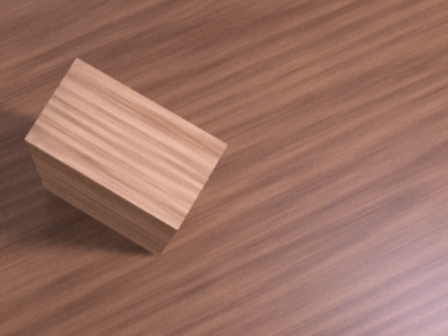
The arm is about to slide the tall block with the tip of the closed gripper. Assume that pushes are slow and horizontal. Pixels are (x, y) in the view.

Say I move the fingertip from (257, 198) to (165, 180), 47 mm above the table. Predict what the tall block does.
It slides along with almost no turn.
